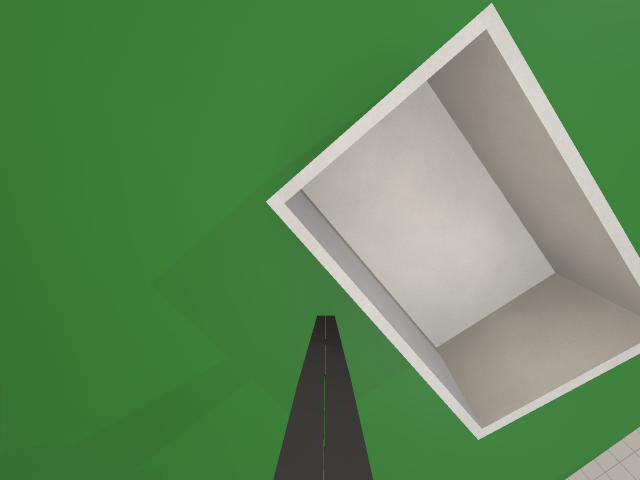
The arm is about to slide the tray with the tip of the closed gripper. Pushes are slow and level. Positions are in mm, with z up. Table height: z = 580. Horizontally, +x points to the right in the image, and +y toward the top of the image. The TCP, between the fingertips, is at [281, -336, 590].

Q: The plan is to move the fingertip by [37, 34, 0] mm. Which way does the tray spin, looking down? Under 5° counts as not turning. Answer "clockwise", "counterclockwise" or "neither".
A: neither

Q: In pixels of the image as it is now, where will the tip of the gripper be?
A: [402, 259]

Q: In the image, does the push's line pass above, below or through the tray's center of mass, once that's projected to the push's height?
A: Through it

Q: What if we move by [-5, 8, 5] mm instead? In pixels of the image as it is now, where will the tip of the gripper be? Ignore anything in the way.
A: [315, 312]

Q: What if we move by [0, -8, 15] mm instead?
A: [325, 353]
